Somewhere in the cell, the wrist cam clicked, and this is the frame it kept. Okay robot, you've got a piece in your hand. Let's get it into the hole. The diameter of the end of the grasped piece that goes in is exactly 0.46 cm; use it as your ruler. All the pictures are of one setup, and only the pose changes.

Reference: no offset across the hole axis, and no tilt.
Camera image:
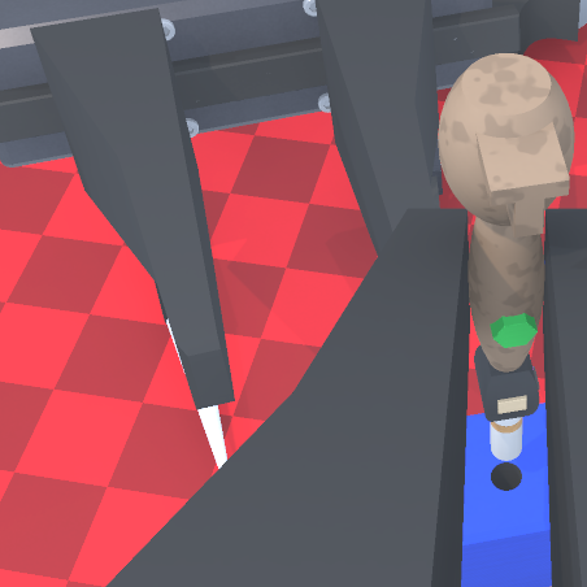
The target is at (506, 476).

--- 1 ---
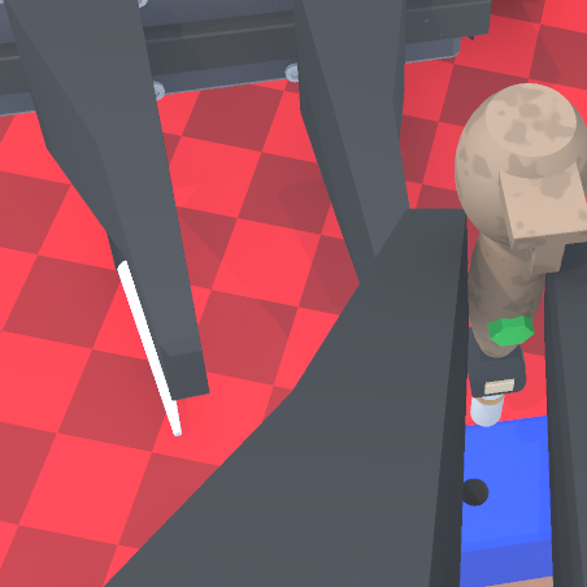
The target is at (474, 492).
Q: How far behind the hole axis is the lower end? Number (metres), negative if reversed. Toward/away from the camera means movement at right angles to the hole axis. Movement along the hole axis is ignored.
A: 0.0040

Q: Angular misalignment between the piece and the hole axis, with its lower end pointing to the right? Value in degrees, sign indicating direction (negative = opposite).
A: 1
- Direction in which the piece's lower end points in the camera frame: [-0.07, 0.49, 0.87]

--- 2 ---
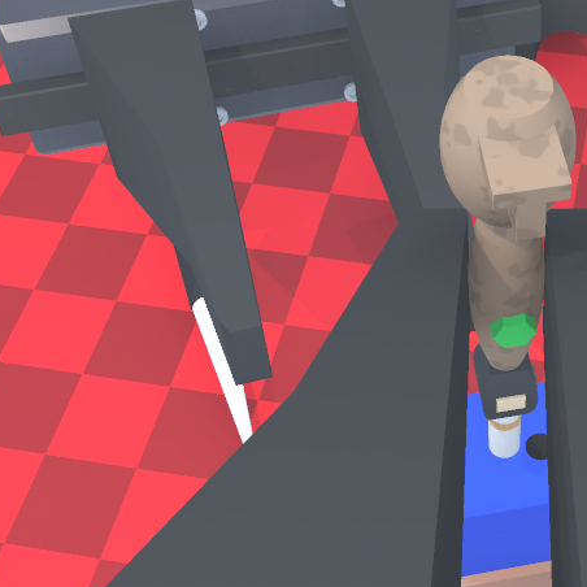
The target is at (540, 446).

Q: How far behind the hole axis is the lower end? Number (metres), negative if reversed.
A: -0.0065

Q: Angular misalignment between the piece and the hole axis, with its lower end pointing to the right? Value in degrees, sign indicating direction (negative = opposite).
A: 0
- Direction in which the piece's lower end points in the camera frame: [-0.01, 0.60, 0.80]

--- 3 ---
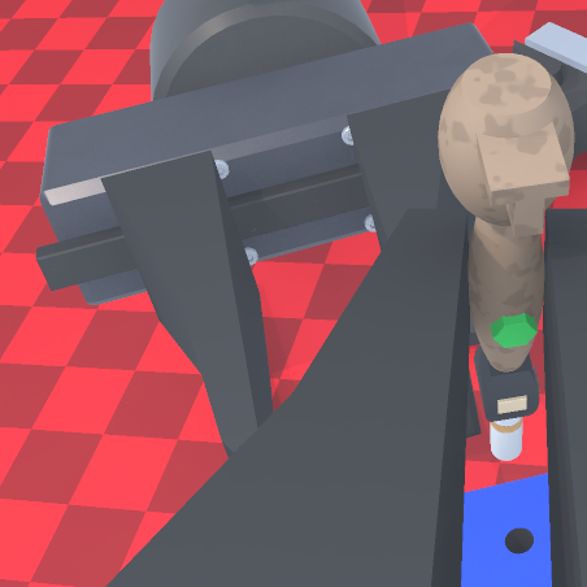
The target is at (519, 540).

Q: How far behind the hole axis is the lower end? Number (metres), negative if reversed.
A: -0.0004

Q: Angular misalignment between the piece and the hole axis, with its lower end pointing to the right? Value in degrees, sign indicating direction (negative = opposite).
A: -6
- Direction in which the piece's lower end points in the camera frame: [0.00, 0.61, 0.79]

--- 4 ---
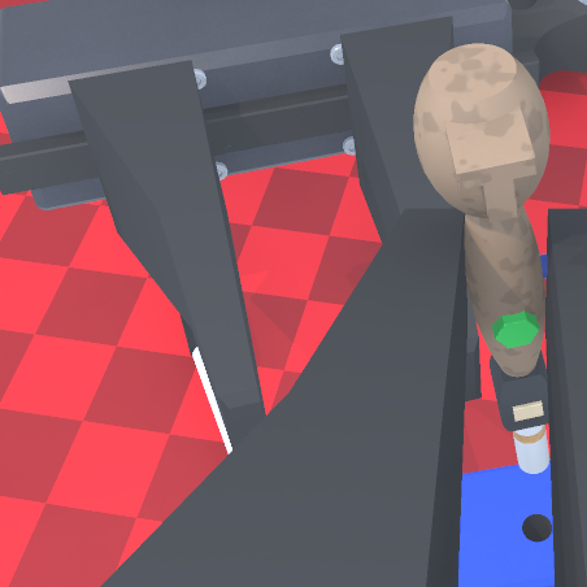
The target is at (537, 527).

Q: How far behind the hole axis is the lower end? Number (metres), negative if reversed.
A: 0.0004

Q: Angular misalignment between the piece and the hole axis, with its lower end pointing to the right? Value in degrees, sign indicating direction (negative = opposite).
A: 6
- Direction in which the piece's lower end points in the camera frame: [0.10, 0.65, 0.75]

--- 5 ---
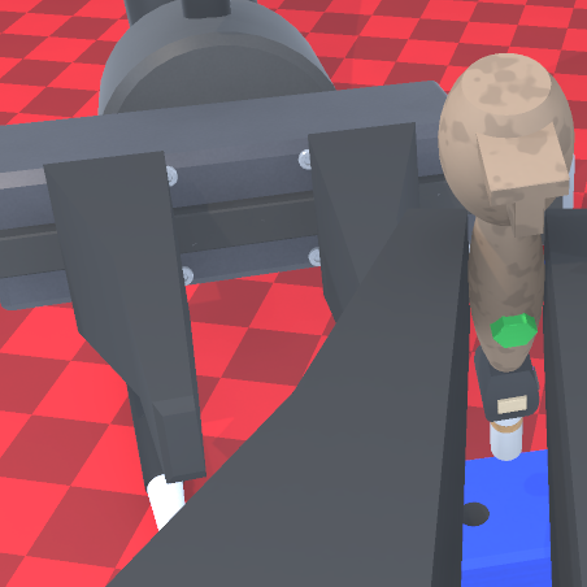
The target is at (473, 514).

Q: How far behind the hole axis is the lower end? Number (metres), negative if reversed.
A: 0.0020

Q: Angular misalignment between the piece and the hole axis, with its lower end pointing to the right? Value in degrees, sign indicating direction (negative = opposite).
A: 0
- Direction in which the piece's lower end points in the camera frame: [0.00, 0.61, 0.79]

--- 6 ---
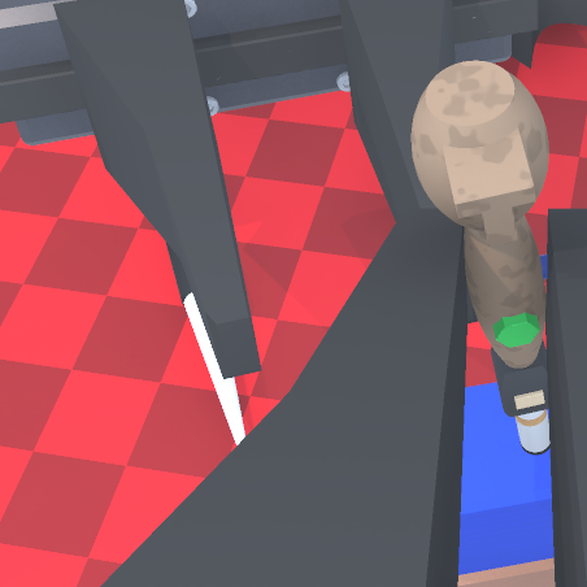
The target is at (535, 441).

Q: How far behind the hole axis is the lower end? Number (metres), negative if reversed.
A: -0.0034

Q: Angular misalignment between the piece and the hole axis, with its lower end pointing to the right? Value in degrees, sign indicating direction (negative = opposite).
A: 6
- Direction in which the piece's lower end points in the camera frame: [0.11, 0.58, 0.81]

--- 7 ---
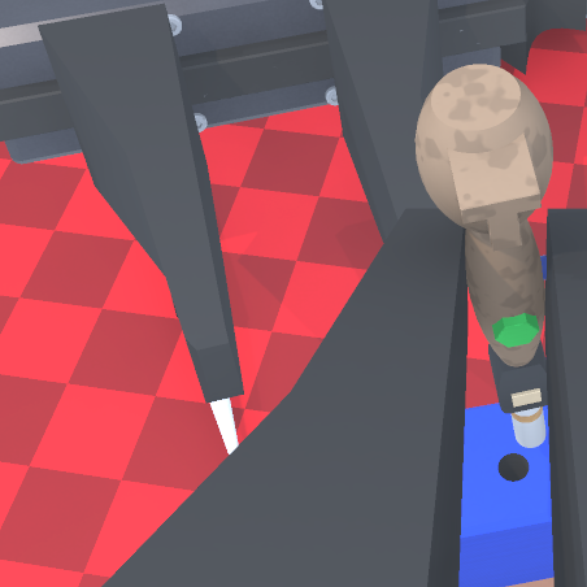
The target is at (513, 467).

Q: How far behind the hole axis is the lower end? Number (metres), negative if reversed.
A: 0.0007

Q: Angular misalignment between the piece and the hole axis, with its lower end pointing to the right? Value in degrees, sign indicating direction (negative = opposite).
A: 4
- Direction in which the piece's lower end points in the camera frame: [0.09, 0.56, 0.82]
